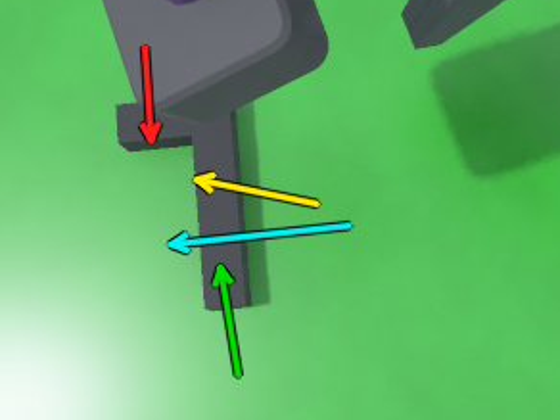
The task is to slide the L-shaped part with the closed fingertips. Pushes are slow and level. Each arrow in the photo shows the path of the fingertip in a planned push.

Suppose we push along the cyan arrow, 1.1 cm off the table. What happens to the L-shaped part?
It slides, and turns clockwise by about 35° (seen from above).
